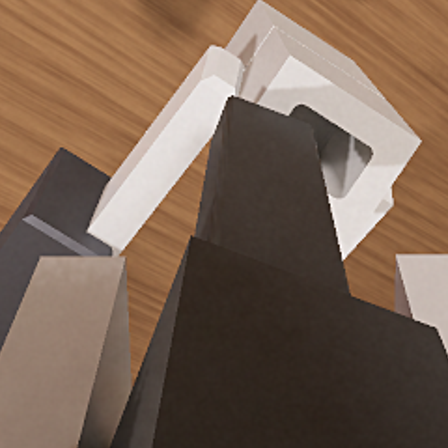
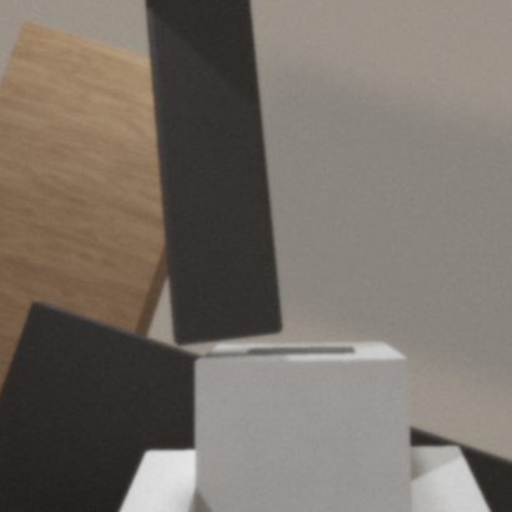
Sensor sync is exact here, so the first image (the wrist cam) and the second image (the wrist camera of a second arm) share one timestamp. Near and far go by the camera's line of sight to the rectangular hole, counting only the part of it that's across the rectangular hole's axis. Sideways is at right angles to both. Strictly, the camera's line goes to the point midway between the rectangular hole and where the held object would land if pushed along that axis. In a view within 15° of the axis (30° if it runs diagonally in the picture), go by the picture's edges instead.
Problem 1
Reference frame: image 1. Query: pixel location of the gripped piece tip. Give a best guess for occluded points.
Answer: (261, 135)

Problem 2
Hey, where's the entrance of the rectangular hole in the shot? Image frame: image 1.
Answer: (320, 151)

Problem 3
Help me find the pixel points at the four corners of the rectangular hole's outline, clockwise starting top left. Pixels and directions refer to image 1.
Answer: (298, 100), (376, 151), (341, 202), (263, 152)

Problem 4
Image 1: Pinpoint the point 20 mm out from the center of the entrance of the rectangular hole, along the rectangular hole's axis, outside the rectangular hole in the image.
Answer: (345, 204)

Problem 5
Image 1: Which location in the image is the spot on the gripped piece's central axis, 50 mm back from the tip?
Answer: (265, 299)

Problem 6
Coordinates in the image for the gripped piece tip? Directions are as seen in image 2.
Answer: (227, 337)

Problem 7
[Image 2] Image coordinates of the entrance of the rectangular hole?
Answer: (300, 350)

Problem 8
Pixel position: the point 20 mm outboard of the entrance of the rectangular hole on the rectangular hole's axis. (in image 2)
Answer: (298, 200)

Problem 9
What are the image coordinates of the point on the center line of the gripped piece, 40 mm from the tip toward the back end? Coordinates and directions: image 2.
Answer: (199, 36)

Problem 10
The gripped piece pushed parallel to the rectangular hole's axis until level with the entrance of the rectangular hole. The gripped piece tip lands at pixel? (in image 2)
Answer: (227, 353)

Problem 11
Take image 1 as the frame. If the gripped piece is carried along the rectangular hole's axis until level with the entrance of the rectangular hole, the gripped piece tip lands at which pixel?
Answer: (260, 131)

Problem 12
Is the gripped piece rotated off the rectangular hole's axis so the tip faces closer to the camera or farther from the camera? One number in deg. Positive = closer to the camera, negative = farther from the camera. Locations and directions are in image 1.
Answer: -3

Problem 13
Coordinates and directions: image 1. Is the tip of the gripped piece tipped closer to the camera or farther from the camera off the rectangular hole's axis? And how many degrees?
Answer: farther, 3°

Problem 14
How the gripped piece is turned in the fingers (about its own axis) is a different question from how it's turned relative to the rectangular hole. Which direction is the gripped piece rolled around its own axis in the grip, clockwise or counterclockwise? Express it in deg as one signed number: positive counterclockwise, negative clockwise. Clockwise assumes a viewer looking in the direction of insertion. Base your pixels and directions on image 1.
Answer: -21

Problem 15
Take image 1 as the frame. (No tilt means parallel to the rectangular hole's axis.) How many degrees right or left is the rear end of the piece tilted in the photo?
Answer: 4° left.

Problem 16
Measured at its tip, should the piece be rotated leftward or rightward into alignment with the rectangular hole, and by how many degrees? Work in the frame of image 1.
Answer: Leftward, 4°

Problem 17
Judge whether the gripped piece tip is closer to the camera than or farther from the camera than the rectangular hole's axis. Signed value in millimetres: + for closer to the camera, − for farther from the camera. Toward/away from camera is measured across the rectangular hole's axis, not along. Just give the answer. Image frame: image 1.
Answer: 6.4

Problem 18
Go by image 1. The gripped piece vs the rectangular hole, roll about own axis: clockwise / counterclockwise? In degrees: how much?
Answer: counterclockwise, 13°

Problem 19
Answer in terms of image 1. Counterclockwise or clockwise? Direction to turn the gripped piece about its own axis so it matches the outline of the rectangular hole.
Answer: clockwise

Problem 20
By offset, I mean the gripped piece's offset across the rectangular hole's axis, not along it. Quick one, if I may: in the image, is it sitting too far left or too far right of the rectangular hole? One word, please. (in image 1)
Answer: left

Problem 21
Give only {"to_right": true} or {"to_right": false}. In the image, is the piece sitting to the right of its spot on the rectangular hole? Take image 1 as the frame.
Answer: {"to_right": false}
